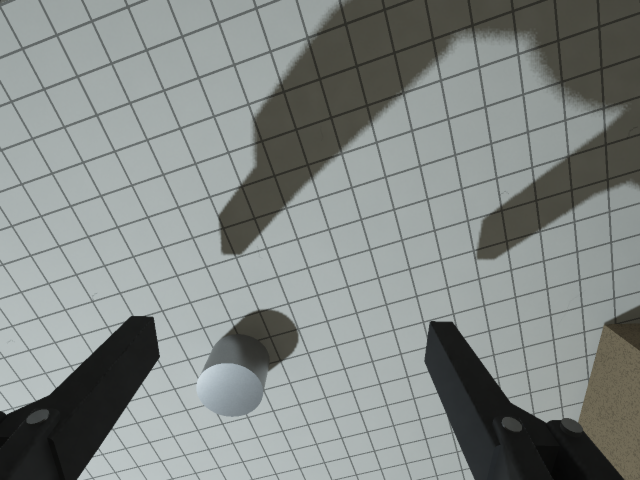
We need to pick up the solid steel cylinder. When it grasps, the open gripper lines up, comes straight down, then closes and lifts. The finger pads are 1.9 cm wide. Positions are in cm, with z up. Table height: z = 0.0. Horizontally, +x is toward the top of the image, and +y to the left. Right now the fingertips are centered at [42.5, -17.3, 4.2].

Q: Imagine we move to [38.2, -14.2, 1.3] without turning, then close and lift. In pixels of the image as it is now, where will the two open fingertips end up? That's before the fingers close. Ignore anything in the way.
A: [134, 376] and [343, 380]

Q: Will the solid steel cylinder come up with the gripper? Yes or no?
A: Yes

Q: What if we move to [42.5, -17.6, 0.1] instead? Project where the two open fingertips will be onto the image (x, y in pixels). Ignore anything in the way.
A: [198, 290] and [410, 294]

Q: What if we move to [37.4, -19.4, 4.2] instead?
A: [221, 435] and [462, 439]

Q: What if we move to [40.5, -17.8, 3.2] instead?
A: [184, 364] and [427, 368]
